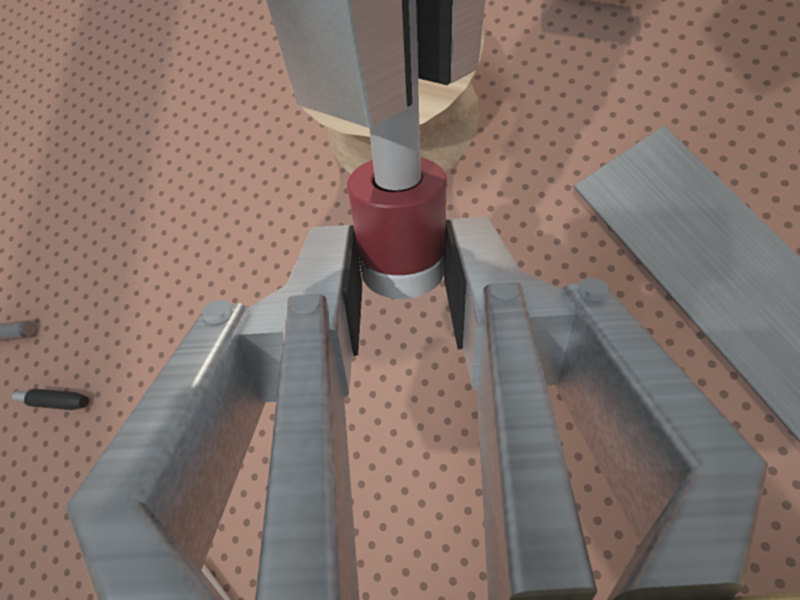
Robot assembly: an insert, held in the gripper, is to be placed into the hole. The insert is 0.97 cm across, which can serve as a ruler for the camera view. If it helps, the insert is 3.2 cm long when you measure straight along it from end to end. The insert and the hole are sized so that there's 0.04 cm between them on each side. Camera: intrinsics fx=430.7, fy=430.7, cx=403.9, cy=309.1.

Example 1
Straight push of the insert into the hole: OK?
Yes. It's lined up and straight, so slide it straight in.
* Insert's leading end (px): (397, 177)
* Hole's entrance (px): (396, 178)
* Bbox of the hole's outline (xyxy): [372, 165, 421, 191]
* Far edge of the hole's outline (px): (395, 165)
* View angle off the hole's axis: 60°
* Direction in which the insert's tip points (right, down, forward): [0.05, 0.69, 0.73]
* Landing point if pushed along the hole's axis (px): (398, 178)
